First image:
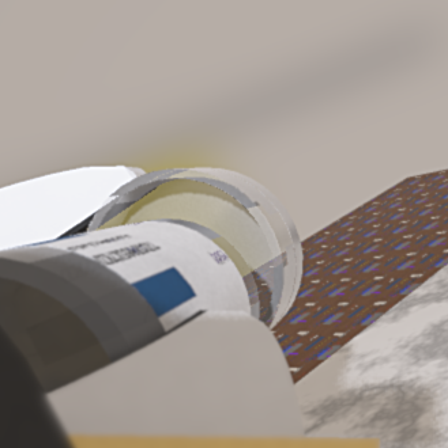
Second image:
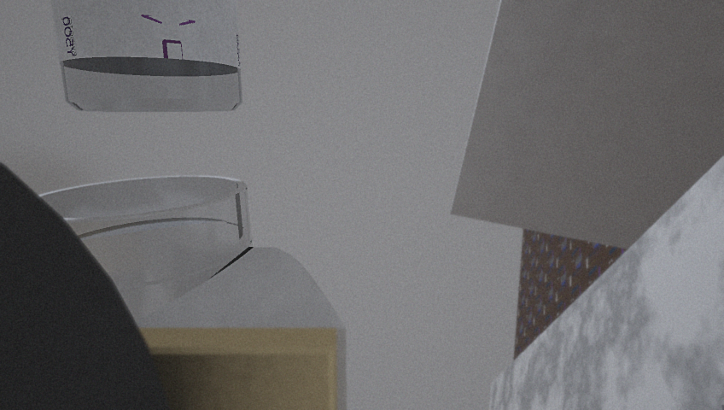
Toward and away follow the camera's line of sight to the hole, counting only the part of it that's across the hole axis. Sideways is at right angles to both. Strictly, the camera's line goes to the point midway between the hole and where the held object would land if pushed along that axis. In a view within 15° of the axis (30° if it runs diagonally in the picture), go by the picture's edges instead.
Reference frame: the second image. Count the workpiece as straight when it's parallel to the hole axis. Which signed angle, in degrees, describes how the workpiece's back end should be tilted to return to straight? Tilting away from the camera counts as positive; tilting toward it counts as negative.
-2°

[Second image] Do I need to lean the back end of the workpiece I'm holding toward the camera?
Yes.

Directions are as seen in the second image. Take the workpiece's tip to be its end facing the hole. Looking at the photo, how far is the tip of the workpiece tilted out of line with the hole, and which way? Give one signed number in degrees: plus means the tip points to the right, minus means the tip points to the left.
-2°

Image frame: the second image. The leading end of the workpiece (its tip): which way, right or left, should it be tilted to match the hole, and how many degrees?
Right, 2°

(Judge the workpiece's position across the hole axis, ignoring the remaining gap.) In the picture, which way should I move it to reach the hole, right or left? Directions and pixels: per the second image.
left

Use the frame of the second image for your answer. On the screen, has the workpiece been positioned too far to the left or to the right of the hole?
It has been positioned too far to the right.
